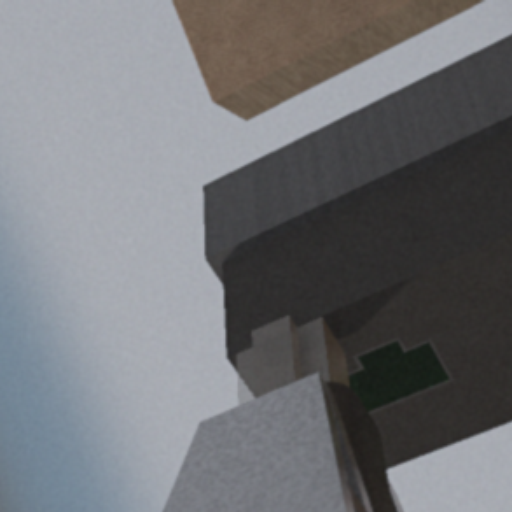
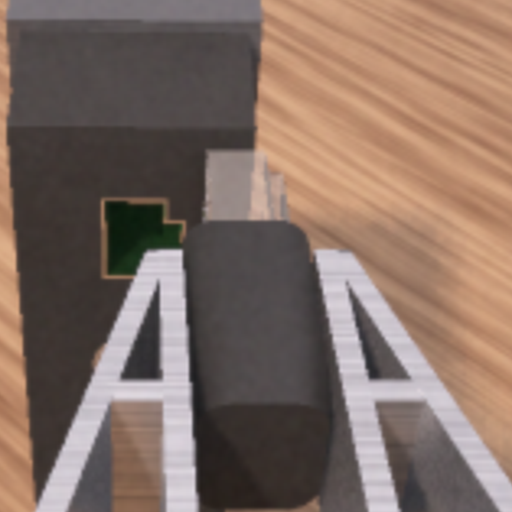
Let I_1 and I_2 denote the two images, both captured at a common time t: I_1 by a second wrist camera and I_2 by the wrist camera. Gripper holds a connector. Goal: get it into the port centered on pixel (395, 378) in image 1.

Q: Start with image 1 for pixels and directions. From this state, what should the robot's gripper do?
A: Move the connector 12.3 mm to the right and 8.1 mm further from the camera. Then push it straight in.

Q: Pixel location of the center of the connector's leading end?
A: [290, 353]

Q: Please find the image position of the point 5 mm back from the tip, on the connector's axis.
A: [293, 379]

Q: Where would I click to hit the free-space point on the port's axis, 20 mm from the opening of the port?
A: [417, 493]

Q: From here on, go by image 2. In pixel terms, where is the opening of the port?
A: [134, 239]

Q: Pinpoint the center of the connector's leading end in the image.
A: [233, 189]

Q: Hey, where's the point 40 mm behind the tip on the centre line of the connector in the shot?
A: [259, 458]

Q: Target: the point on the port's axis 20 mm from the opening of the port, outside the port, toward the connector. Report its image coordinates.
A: [131, 358]

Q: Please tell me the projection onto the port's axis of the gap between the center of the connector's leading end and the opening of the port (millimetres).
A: 1.4 mm

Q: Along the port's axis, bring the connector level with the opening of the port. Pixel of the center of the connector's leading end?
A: [233, 181]

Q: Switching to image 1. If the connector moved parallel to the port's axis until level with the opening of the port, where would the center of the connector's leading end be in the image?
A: [289, 345]
